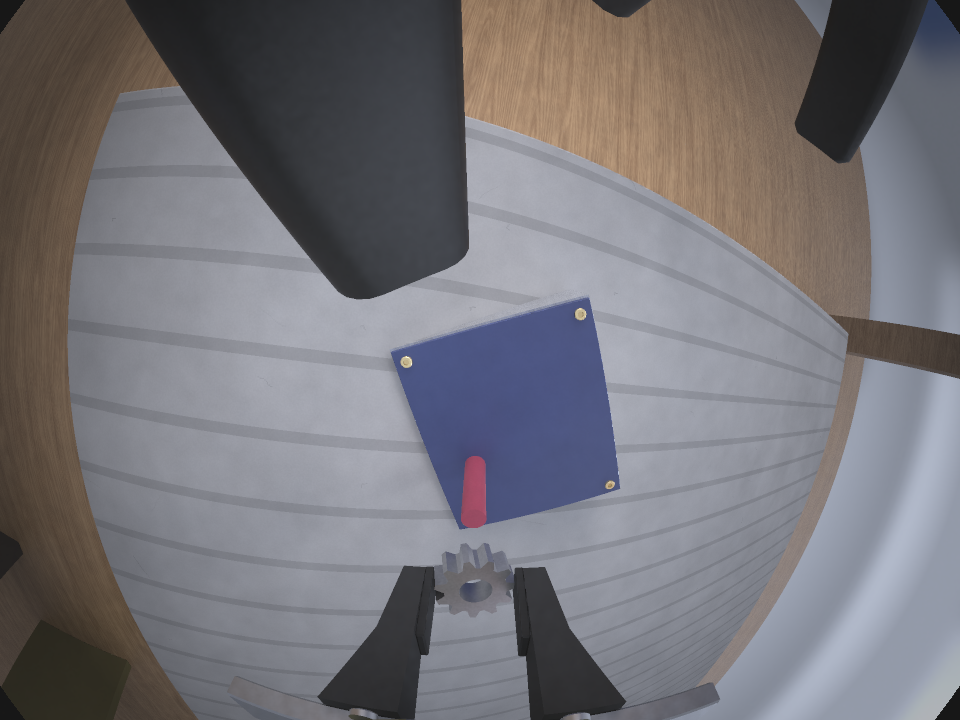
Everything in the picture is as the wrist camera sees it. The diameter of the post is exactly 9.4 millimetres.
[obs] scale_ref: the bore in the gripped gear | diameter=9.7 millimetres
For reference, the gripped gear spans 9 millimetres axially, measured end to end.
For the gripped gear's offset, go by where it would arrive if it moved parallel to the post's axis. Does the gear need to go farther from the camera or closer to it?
Farther from the camera, by 0.9 mm.
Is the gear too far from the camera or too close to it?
Too close to the camera, by 0.9 mm.
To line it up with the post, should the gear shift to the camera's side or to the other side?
the other side
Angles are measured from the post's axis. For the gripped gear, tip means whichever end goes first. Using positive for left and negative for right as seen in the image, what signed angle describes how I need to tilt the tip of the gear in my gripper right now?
-8°
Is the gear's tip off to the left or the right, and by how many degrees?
The left, 8°
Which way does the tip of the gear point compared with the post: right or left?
Left
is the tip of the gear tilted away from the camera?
yes
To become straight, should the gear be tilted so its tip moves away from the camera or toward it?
It should be tilted so its tip moves toward the camera.
